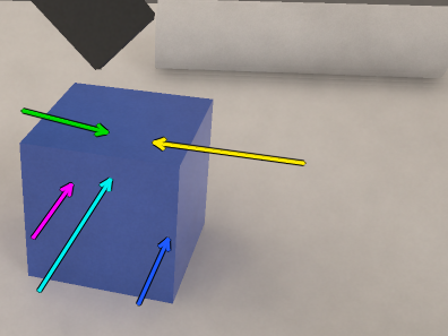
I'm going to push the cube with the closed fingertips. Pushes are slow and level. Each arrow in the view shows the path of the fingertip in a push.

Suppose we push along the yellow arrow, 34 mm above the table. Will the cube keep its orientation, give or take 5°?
No.
